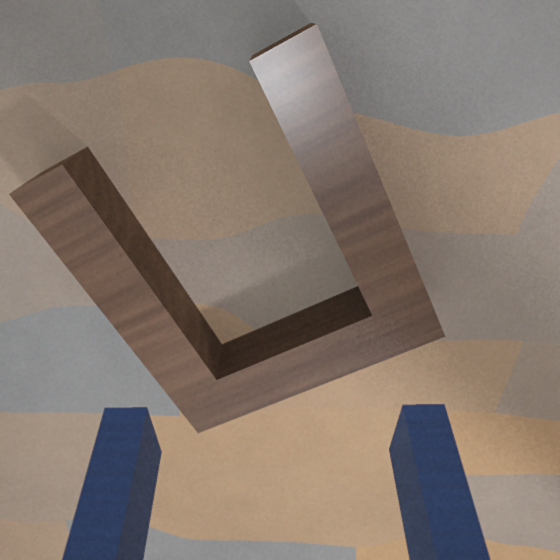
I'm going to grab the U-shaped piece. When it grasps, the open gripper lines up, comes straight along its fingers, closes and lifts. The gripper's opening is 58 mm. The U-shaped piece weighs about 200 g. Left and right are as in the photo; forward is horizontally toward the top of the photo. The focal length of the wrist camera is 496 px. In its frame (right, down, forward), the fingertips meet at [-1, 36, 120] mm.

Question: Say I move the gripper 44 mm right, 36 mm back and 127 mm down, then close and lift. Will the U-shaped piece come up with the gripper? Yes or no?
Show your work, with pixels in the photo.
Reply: Open fingertips: [304, 294] and [419, 294]
Their height above the table: 14 mm
Way in: a finger hits the U-shaped piece at [424, 337].
Answer: No

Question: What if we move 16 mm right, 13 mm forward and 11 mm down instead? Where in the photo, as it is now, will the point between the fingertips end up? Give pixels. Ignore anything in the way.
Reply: [337, 356]
